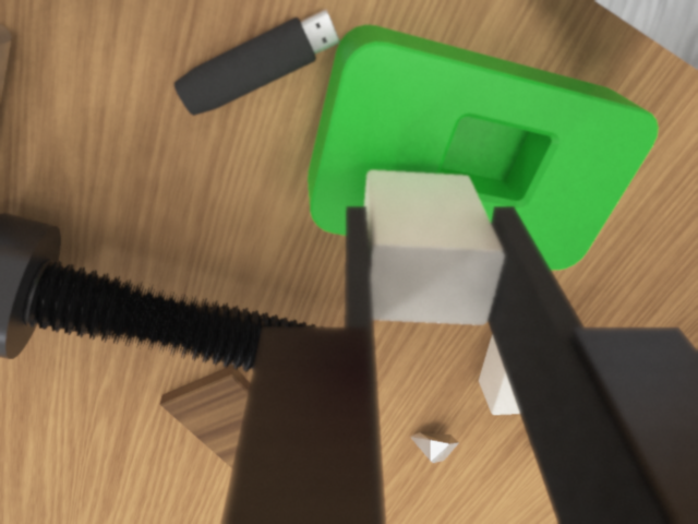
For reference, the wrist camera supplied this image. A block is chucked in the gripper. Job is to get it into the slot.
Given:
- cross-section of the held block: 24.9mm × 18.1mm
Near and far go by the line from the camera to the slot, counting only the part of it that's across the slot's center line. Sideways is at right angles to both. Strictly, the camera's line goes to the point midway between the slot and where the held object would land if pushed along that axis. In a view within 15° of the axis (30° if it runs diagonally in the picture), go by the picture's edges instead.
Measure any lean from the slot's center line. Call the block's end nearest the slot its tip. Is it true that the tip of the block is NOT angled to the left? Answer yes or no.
yes
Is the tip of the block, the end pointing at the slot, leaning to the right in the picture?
Yes
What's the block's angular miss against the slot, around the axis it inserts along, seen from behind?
11 degrees counterclockwise
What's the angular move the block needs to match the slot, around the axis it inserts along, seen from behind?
11 degrees clockwise
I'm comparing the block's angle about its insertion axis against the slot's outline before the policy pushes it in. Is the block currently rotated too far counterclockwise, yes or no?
Yes.
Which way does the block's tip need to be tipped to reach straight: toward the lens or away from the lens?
Toward the lens, by 5°.
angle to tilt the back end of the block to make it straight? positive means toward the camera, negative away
-5°
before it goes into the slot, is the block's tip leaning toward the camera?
no
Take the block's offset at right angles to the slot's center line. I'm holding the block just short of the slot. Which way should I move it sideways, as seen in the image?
Right.
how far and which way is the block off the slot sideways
22.6 mm left
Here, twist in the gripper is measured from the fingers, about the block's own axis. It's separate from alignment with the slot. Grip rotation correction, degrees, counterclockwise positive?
+3°
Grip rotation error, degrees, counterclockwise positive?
-3°
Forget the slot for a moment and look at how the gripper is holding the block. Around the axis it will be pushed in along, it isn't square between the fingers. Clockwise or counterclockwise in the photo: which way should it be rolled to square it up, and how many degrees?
counterclockwise, 3 degrees
